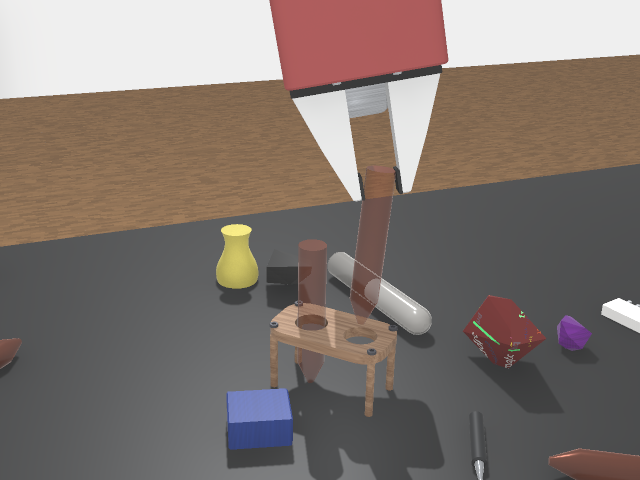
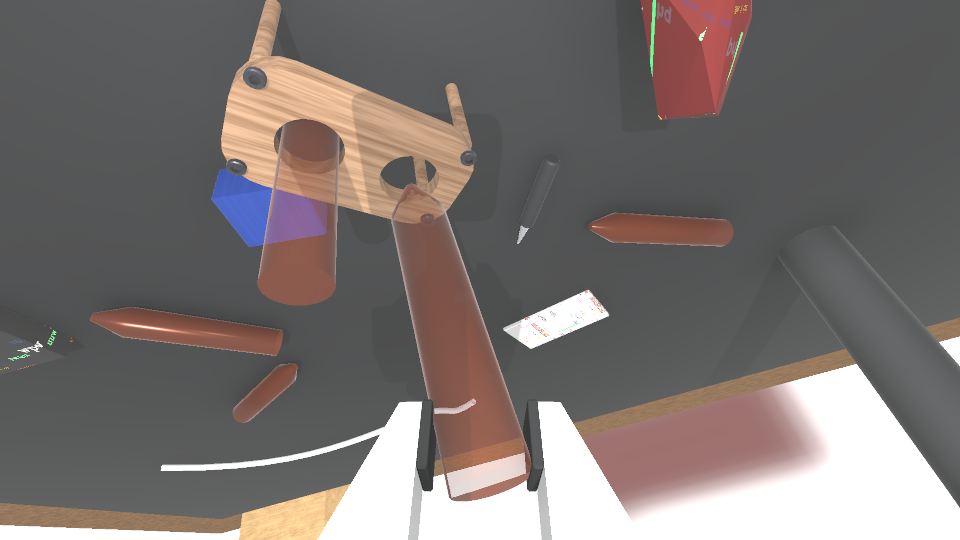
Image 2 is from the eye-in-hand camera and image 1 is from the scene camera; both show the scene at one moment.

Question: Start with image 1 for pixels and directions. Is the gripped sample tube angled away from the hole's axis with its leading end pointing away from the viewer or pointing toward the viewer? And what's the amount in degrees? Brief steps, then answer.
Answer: If it were straight, the gripped sample tube would be seen about 61° from end-on
It's seen about 67° from end-on
Its rear end leans 67 - 61 = 6° away from the viewer, so its leading end points toward the viewer
Answer: toward, 6 degrees
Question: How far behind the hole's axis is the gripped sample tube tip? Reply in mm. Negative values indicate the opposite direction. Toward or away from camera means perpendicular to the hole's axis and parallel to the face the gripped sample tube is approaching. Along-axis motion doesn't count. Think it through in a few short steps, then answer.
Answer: Image 1: leading end at (360, 323), hole at (360, 335)
Image 2: leading end at (411, 188), hole at (409, 180)
Let g be the gap along the axis, d the offset away from image 1's camera, and s the offset to the right in image 1
s ≈ -0.1 mm
In image 1 it looks 7.8 mm out along the axis: 0.87 g + 0.5 d = 7.8
In image 2 it looks 3.0 mm out along the axis: 0.66 g - 0.75 d + 0.07 s = 3.0
Solving: g = 7.5 mm, d = 2.6 mm
Answer: 2.6
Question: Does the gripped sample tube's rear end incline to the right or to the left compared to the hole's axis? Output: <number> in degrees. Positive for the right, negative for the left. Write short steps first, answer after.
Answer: Leading end at (360, 323)
50 mm back along its center line: (370, 248)
If it were straight, that would be at (363, 250)
The difference has a component of 6.8 px to the right
At about 1.64 px/mm, that's 6.8 / 1.64 = 4.1 mm
Its rear end leans asin(4.1 / 50) = 5° that way, so its leading end points to the left
Answer: 5
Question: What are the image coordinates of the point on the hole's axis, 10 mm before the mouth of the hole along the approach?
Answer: (360, 321)
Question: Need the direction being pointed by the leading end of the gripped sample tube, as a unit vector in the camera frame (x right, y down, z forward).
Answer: [-0.11, 0.95, 0.30]
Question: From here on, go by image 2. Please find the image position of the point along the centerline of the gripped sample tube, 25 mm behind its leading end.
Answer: (424, 236)
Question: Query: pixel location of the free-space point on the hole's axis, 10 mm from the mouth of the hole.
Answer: (411, 199)
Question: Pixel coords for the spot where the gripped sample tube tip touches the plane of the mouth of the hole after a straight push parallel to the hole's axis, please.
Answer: (409, 174)
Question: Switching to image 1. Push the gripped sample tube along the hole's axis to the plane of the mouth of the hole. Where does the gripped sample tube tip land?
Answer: (360, 333)
